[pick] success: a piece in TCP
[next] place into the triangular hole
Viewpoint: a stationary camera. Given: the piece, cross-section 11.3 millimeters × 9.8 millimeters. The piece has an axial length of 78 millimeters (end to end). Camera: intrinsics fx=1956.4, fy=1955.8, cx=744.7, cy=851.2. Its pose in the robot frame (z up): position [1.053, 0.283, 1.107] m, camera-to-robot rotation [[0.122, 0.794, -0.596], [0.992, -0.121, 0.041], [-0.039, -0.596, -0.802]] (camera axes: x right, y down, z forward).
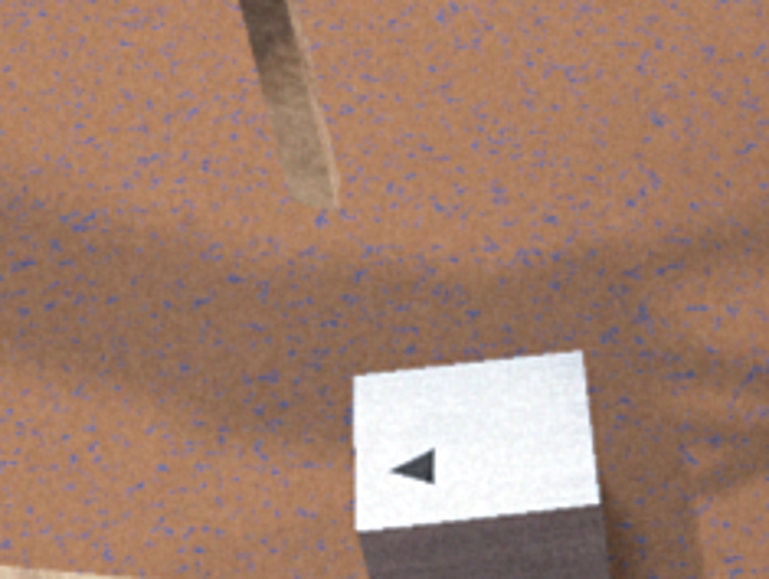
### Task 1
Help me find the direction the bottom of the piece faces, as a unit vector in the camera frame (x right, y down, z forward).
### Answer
[0.04, 0.60, 0.80]

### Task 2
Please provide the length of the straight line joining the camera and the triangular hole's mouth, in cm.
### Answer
48.2 cm

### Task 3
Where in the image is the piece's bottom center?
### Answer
(323, 199)

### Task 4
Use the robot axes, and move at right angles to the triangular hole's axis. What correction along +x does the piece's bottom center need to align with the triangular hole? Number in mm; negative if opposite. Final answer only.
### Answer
-5.8

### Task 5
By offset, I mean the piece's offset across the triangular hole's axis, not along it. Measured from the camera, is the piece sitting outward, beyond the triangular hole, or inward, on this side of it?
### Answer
Inward

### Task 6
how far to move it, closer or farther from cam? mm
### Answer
farther, 4.9 mm

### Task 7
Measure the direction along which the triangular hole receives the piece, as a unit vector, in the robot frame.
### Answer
[0.00, 0.00, -1.00]

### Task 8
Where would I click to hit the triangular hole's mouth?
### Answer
(418, 468)

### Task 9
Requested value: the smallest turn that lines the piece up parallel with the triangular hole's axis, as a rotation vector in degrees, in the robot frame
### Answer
[0, 0, 0]

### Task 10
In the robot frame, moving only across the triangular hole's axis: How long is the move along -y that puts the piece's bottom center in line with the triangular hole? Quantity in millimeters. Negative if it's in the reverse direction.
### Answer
-5.9

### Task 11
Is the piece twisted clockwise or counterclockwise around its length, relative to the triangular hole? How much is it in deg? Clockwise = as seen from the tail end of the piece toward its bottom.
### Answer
clockwise, 2°

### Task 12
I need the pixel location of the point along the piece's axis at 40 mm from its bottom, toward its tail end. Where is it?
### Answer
(278, 16)

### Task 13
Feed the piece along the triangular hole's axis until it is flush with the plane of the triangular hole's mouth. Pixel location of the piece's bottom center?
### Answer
(394, 487)
